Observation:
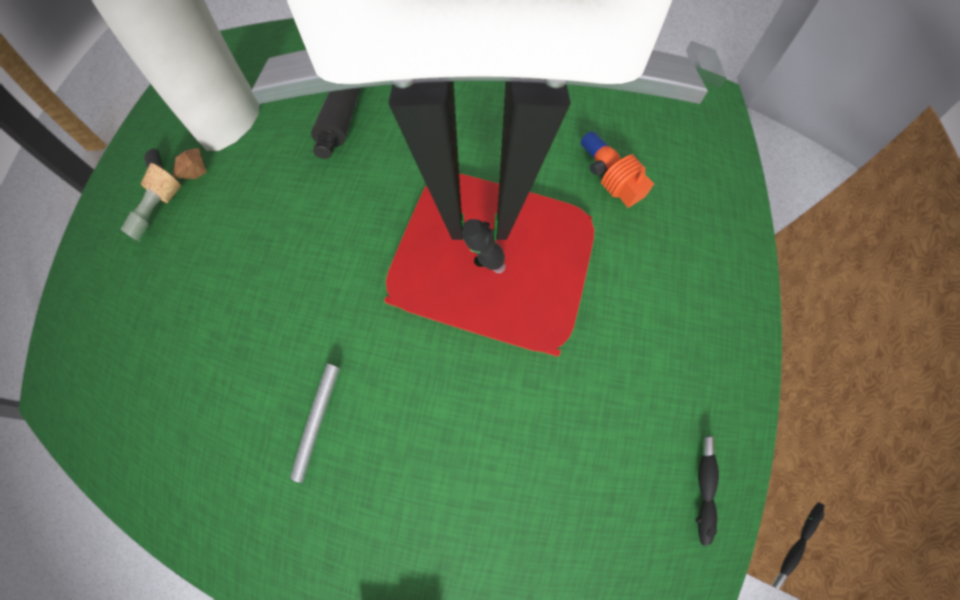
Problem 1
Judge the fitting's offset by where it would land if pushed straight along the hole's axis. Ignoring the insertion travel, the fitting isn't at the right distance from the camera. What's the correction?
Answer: Move it farther from the camera.
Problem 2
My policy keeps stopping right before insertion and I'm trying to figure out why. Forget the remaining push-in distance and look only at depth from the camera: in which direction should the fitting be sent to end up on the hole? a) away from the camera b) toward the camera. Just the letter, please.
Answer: a
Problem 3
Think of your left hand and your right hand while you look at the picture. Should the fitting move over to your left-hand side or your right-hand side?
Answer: It should move over to the left-hand side.
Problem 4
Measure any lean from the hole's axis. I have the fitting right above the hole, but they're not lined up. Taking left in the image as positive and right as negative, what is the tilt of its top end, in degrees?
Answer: 11°
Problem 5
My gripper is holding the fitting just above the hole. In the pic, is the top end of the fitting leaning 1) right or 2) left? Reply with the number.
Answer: 2
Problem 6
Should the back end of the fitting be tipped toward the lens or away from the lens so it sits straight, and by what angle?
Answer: Away from the lens, 9°
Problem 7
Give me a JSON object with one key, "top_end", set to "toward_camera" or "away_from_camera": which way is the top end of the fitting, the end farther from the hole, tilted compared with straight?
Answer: {"top_end": "toward_camera"}
